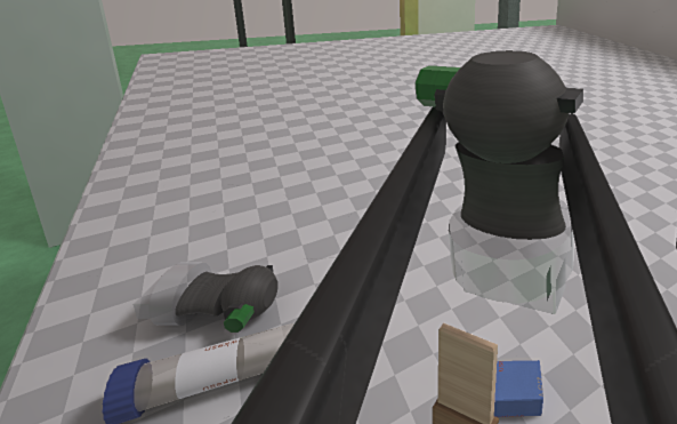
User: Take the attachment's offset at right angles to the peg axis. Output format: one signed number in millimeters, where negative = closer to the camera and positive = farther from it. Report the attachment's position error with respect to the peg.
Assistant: -4
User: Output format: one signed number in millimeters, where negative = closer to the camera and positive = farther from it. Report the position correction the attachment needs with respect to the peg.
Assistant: 4
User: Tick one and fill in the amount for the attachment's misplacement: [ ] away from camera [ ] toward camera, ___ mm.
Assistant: Toward camera, 4 mm
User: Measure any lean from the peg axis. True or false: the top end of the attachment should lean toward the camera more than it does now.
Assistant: True
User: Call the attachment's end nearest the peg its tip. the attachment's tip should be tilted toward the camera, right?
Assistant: no
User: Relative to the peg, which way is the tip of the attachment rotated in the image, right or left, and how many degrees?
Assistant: Right, 5 degrees
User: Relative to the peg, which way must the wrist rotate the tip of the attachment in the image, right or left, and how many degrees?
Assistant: Left, 5 degrees
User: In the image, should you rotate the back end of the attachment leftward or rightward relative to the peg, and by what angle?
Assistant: Rightward, 5°
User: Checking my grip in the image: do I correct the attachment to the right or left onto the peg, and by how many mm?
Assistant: Left, 15 mm
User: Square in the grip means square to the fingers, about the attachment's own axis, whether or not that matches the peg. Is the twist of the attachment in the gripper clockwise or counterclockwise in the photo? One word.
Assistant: clockwise
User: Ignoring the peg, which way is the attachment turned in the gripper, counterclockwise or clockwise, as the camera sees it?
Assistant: It's turned clockwise in the gripper.
